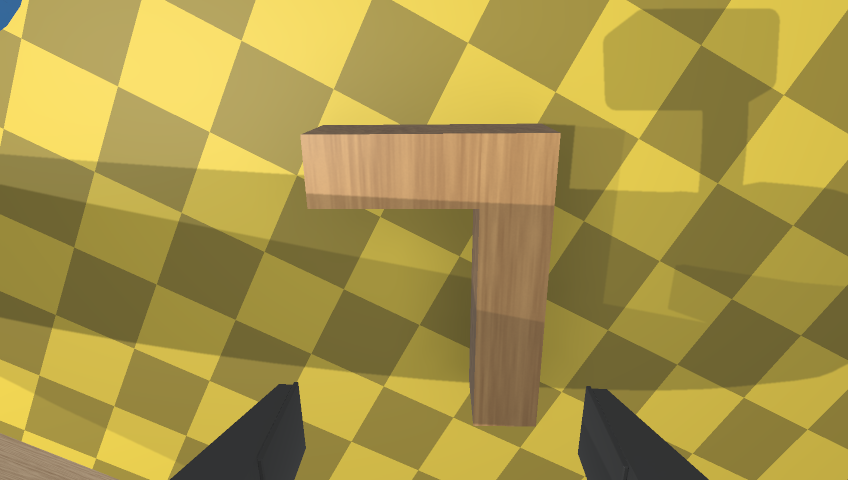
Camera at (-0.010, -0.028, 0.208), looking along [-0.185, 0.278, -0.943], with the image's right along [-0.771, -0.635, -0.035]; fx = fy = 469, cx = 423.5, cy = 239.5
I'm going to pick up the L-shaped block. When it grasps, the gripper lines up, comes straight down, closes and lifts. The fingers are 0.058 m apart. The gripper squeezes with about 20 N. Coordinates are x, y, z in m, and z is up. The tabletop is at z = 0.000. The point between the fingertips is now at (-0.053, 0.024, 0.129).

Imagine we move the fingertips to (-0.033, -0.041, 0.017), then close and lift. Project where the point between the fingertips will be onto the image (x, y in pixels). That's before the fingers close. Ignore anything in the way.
(509, 88)

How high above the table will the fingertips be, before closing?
0.017 m

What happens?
The fingers miss it, and close on air.

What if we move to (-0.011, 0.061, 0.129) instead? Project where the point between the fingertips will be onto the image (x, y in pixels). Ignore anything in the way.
(178, 421)

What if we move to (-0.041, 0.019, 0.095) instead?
(419, 294)

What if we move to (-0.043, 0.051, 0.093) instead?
(353, 373)

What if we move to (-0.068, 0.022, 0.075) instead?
(482, 324)
